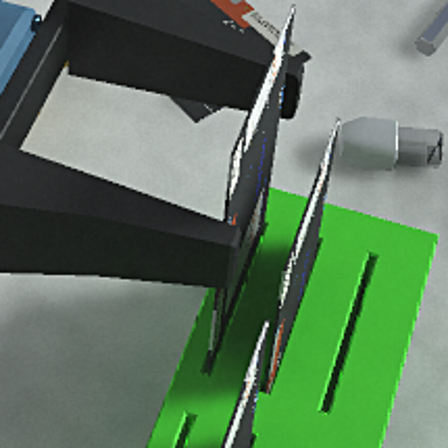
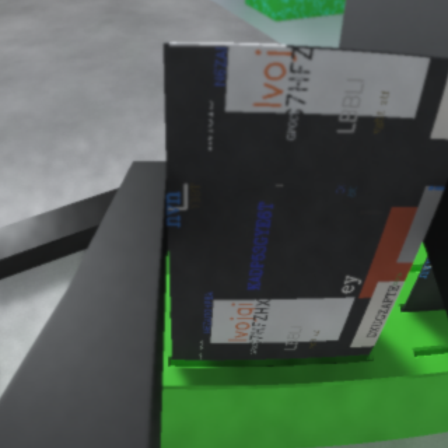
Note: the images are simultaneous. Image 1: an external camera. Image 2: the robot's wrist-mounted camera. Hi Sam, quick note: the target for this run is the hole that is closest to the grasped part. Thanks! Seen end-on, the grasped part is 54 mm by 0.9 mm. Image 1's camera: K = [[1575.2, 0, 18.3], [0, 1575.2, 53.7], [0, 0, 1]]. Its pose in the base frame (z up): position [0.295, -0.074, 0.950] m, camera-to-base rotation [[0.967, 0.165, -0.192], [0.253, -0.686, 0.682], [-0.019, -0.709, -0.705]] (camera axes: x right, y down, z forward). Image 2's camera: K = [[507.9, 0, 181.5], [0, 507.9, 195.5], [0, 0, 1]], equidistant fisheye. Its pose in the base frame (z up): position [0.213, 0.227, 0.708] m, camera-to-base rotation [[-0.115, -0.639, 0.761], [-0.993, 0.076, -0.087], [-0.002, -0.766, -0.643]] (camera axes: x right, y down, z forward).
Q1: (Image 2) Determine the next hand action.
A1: It's lined up and straight, so slide it straight in.
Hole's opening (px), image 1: (235, 294)
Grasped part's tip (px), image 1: (236, 291)
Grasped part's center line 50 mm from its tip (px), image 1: (252, 174)
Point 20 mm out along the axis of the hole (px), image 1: (241, 250)
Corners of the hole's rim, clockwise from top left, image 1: (258, 222), (265, 224), (210, 372), (203, 370)
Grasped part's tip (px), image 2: (273, 358)
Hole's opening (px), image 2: (273, 361)
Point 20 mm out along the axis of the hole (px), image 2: (285, 317)
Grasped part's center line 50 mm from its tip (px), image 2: (306, 220)
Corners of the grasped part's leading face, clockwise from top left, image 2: (177, 357), (364, 352), (364, 355), (177, 360)
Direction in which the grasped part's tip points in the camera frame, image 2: [0.00, 0.77, 0.64]
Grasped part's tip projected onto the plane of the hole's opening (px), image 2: (273, 360)
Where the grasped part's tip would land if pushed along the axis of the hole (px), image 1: (236, 294)
